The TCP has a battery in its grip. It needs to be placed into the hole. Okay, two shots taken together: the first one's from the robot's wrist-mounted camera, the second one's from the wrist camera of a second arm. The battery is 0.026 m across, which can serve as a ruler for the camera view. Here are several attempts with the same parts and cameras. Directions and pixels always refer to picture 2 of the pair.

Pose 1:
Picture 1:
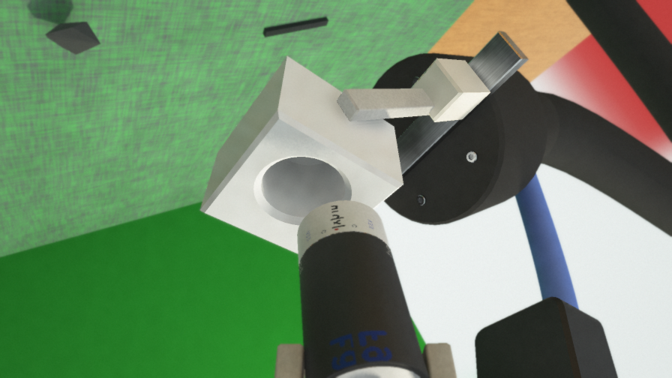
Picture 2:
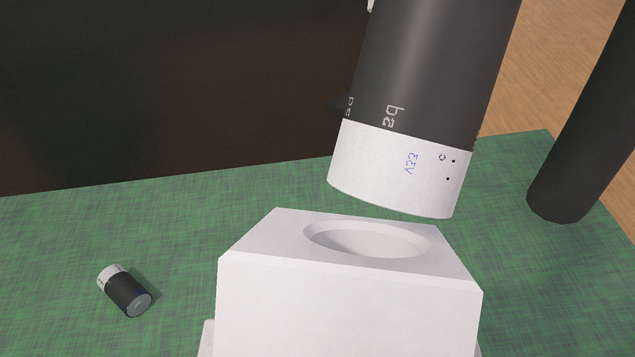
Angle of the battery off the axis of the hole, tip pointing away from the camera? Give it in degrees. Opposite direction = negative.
0

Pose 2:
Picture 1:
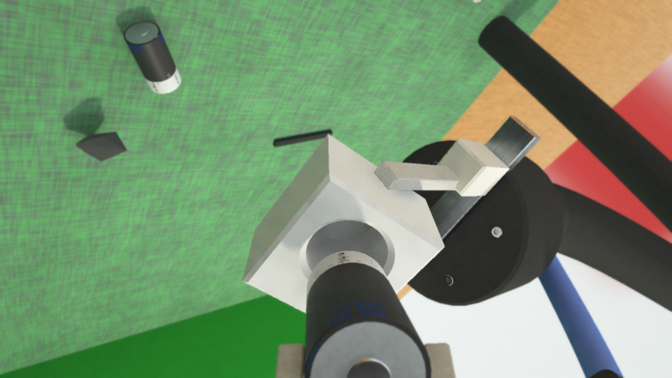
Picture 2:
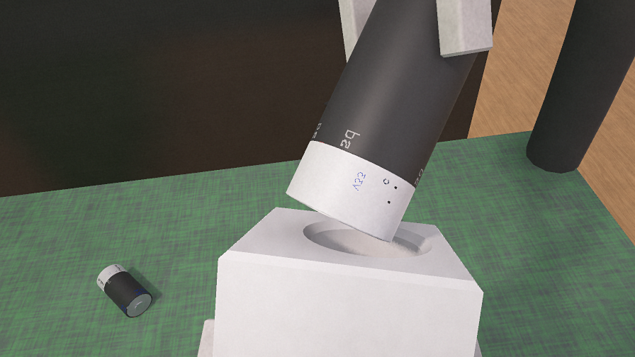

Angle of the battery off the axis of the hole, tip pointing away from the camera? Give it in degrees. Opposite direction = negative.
-12

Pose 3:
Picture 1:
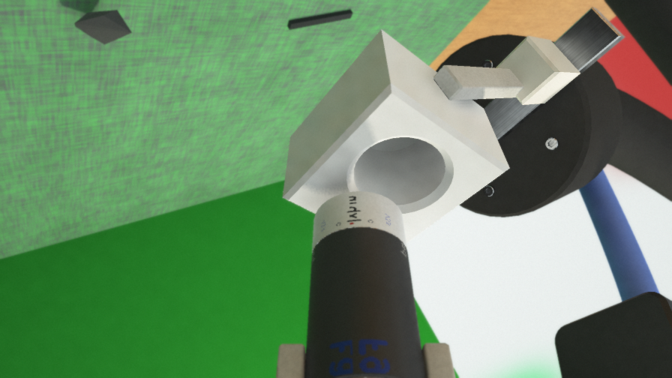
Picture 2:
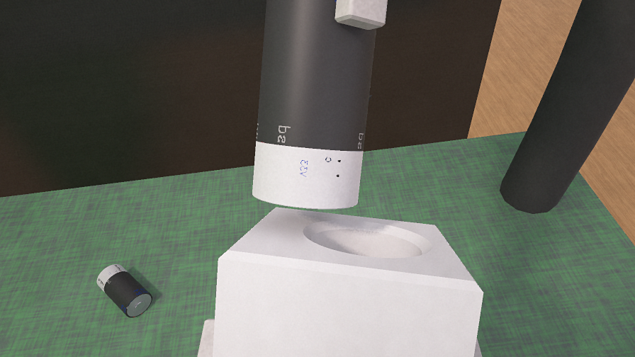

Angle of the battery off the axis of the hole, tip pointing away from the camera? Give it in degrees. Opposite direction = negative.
-1
